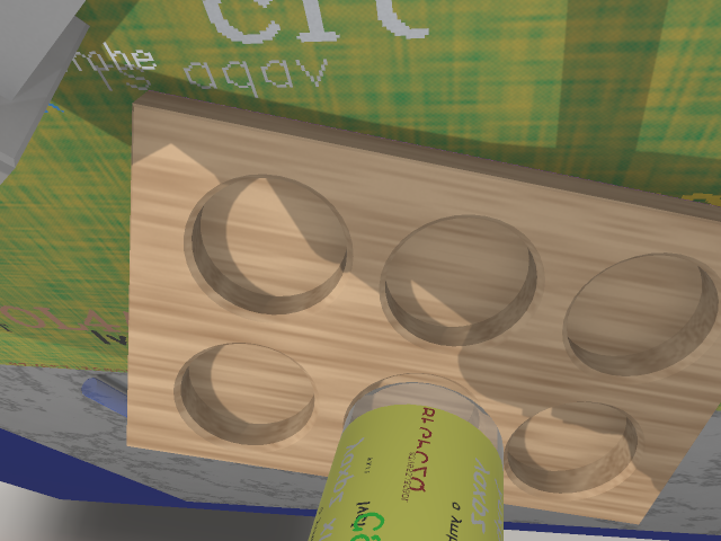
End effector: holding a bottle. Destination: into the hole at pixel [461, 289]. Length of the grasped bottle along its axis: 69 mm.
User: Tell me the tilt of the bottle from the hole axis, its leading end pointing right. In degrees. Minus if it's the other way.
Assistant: 11
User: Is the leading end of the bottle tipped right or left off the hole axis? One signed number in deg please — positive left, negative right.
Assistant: -11
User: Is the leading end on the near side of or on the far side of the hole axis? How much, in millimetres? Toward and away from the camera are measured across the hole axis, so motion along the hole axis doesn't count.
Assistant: 12 mm to the far side
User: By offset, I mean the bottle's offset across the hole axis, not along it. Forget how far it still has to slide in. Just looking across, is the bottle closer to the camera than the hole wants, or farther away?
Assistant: farther away
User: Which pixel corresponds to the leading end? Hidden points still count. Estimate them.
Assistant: [422, 436]
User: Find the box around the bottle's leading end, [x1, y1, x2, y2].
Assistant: [355, 383, 493, 485]
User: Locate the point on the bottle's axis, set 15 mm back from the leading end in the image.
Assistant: [414, 492]
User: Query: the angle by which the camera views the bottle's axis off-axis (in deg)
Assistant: 46
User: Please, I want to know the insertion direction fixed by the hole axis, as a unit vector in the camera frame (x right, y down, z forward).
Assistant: [0.02, -0.50, 0.87]
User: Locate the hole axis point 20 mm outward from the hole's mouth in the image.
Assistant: [472, 335]
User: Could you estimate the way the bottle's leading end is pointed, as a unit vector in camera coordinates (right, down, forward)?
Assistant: [0.20, -0.49, 0.85]
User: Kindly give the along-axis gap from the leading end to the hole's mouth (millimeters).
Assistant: 38
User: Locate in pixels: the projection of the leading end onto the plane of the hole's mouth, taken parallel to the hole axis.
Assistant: [412, 332]
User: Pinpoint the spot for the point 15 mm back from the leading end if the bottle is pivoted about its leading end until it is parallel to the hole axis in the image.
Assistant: [428, 493]
